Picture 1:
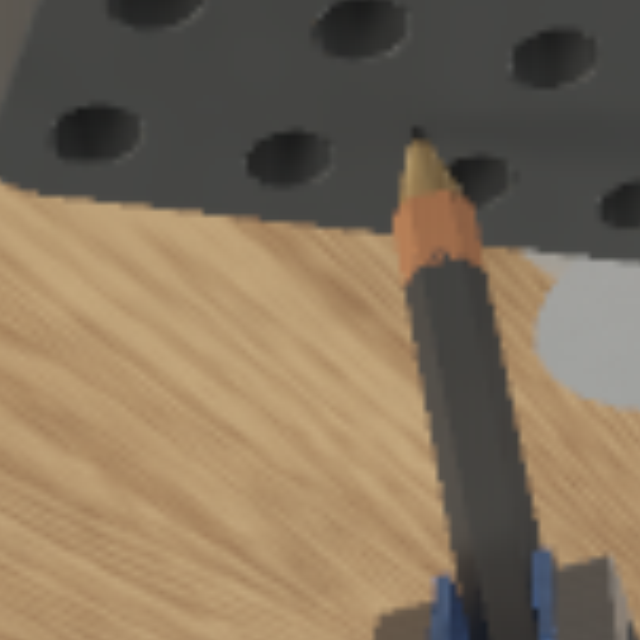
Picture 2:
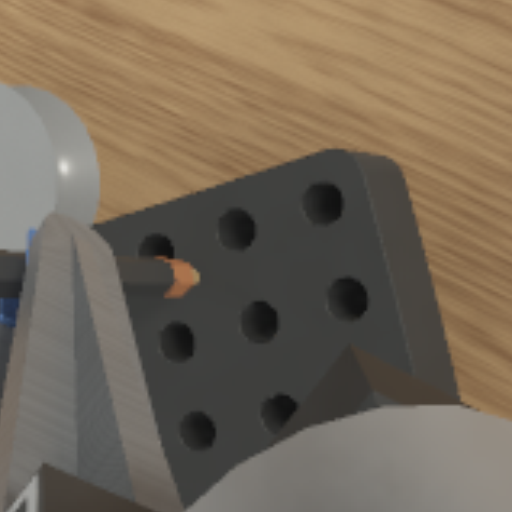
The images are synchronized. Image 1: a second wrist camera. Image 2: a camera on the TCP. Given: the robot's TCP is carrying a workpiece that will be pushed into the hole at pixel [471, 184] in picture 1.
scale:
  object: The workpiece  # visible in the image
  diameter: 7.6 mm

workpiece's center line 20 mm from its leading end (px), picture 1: (451, 312)
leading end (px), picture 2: (201, 277)
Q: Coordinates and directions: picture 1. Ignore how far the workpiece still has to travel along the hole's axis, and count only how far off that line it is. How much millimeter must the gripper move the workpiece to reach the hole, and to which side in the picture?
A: 4.1 mm to the right
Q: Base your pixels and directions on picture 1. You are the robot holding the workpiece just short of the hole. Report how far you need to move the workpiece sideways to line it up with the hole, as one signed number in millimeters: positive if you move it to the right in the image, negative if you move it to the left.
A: +4.1 mm
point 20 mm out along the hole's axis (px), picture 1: (506, 353)
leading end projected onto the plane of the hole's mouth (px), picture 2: (201, 277)
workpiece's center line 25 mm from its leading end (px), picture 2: (135, 276)
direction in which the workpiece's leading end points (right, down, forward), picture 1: [-0.18, -0.87, 0.46]
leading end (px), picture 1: (416, 127)
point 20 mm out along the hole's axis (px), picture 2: (106, 257)
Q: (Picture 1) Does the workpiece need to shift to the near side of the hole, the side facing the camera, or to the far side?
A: far
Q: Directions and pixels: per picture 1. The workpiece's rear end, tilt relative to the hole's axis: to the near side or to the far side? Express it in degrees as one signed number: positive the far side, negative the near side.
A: 5
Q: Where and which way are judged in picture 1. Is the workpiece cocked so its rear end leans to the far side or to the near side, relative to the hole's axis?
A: far side
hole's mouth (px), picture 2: (155, 253)
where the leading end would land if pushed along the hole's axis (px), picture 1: (415, 126)
